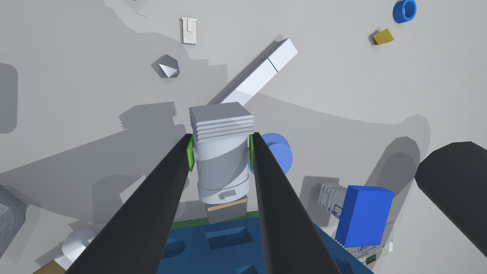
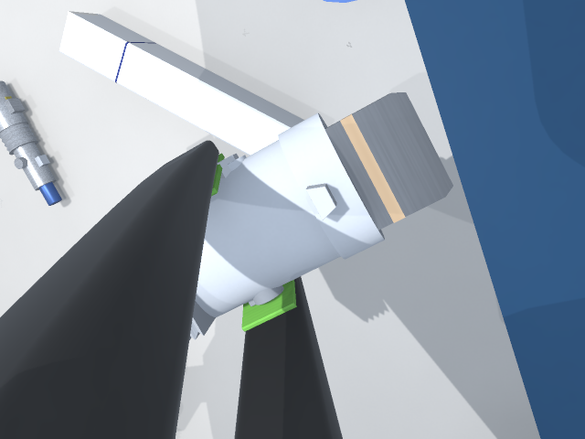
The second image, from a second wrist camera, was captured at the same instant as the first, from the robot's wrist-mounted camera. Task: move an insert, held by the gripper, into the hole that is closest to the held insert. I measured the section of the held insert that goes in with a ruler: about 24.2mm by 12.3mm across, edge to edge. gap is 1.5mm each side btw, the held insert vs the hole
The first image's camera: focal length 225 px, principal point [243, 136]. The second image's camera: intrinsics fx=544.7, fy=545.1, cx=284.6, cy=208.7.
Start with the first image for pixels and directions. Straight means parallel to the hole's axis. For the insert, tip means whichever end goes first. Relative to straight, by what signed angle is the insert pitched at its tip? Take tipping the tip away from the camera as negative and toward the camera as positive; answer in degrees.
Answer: -16°
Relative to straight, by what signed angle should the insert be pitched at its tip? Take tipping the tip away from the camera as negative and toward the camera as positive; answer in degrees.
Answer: +16°
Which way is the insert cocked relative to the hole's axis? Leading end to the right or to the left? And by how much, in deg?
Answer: right, 4°
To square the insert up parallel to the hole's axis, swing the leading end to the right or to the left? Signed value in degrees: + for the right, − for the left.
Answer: -4
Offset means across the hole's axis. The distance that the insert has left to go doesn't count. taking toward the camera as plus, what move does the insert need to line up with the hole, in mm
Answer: +5.7 mm
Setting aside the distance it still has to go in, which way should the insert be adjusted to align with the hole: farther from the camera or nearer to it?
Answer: Nearer
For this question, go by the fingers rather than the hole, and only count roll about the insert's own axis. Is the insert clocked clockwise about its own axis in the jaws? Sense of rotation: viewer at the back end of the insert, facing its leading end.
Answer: no
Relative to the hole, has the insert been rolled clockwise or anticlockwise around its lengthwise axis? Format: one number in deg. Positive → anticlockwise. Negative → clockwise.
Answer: -1
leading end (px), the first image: [225, 213]
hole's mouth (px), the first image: [229, 237]
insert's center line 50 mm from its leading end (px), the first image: [221, 147]
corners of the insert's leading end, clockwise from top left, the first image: [207, 212], [238, 204], [244, 215], [211, 224]
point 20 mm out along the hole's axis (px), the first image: [230, 208]
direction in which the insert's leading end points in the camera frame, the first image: [0.01, 0.90, 0.44]
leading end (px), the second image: [426, 137]
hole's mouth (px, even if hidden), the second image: [487, 116]
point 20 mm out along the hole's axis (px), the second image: [389, 147]
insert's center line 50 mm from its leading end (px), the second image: [229, 240]
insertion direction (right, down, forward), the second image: [0.88, -0.26, -0.41]
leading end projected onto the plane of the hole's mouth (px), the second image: [489, 118]
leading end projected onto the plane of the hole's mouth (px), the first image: [225, 231]
